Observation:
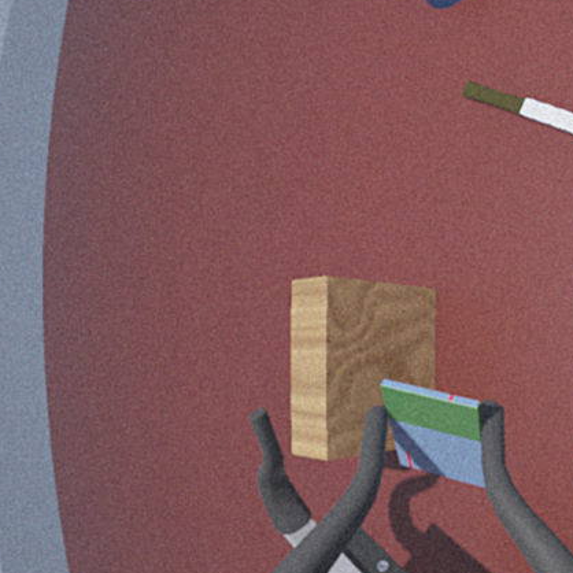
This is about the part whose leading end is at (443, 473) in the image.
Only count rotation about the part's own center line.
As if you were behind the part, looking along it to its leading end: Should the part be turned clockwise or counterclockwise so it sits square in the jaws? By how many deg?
20 deg counterclockwise

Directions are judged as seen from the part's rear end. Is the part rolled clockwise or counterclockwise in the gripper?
Clockwise

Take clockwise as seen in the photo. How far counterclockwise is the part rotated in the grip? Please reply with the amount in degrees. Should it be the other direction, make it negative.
-20

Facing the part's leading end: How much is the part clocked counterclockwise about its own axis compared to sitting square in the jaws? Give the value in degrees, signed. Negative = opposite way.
20
